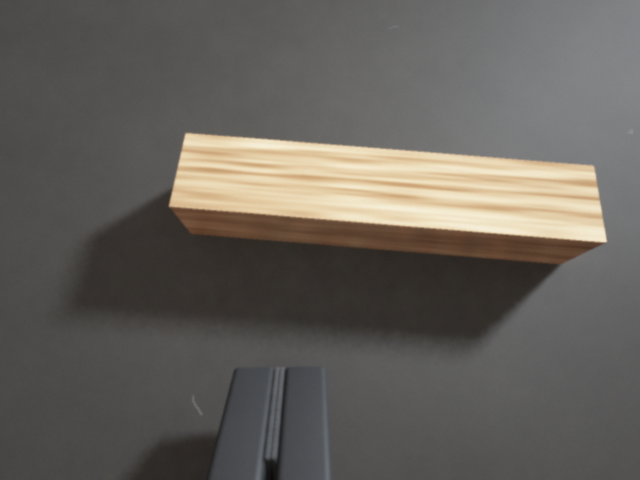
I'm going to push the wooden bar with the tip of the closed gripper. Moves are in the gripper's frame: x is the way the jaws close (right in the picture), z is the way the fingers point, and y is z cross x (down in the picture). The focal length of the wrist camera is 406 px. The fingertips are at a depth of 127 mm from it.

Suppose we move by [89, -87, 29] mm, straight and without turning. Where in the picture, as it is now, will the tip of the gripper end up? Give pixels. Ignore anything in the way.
[573, 84]

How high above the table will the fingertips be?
50 mm

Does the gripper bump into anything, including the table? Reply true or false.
false
